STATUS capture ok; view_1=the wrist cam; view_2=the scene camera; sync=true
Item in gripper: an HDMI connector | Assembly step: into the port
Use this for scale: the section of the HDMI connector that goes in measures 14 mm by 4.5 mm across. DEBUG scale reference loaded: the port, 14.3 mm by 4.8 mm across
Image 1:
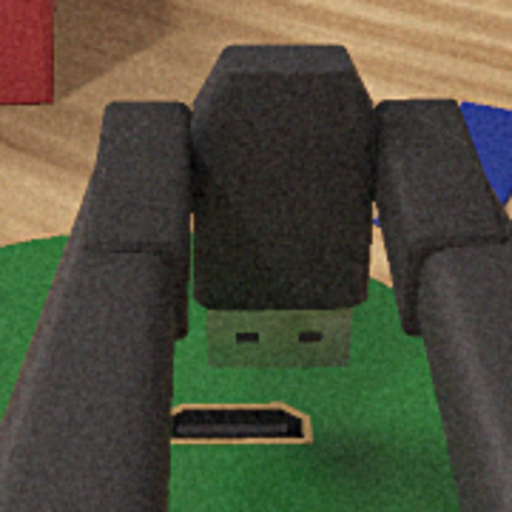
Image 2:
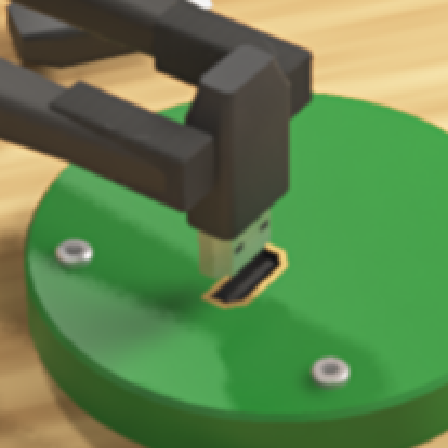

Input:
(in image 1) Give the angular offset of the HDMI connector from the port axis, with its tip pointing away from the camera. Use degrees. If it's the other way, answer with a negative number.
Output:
0.0
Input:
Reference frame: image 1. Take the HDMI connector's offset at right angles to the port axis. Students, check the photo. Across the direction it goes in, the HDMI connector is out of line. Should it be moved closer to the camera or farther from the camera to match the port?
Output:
Closer
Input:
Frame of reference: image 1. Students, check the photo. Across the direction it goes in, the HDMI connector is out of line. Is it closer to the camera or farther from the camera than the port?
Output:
Farther
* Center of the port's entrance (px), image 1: (232, 423)
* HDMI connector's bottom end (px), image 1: (276, 356)
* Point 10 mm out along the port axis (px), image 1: (233, 351)
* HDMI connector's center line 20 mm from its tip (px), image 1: (282, 192)
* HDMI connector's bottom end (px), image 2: (239, 253)
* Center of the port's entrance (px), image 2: (249, 277)
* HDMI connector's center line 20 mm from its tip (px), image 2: (238, 147)
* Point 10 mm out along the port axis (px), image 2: (249, 226)
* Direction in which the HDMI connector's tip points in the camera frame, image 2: [0.01, 0.82, 0.57]
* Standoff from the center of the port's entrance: 8 mm
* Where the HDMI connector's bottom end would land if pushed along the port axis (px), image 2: (239, 296)
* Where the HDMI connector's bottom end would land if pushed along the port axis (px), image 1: (274, 415)
